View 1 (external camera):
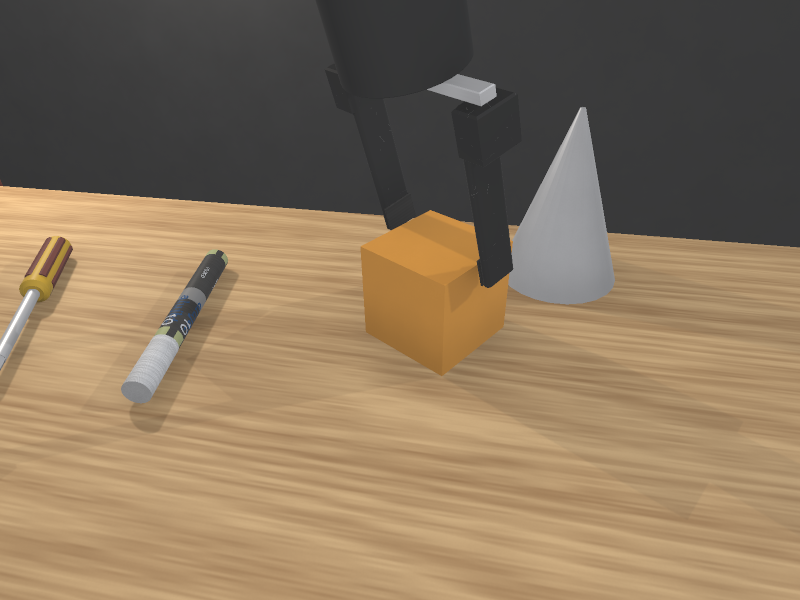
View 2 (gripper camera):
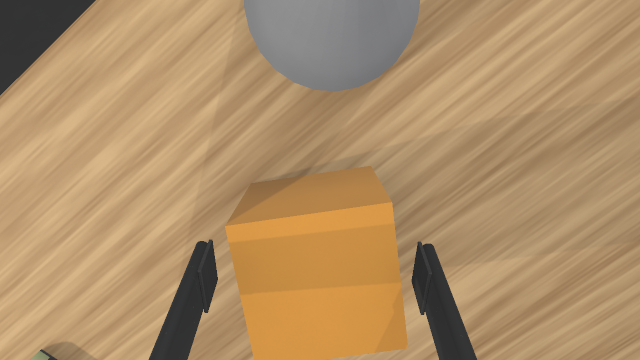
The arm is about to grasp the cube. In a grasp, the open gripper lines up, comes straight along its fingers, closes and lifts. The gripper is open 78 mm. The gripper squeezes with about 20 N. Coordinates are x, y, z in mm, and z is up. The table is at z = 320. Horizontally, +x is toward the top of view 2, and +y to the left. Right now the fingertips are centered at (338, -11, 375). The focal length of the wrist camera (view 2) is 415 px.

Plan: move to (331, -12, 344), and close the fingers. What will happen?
It's held firmly, and lifts cleanly.

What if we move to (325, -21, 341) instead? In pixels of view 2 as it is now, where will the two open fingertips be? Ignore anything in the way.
(255, 254) and (418, 256)

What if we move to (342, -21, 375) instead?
(241, 250) and (440, 252)

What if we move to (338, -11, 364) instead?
(221, 248) and (408, 250)

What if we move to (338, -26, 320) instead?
(268, 214) and (418, 215)

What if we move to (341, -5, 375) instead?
(199, 252) and (399, 254)
